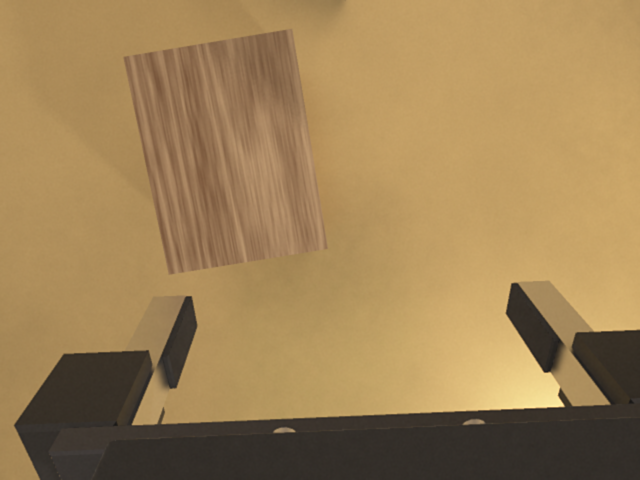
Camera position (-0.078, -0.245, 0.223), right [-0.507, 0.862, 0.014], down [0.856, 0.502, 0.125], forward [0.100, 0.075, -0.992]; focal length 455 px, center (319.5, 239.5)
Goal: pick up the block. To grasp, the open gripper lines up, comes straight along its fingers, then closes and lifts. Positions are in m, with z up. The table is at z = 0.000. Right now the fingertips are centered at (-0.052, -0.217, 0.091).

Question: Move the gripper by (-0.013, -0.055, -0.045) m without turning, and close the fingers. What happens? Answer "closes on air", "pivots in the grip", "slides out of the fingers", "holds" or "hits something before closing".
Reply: holds

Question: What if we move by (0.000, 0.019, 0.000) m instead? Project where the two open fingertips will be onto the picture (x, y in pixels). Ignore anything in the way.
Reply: (250, 341) and (559, 328)
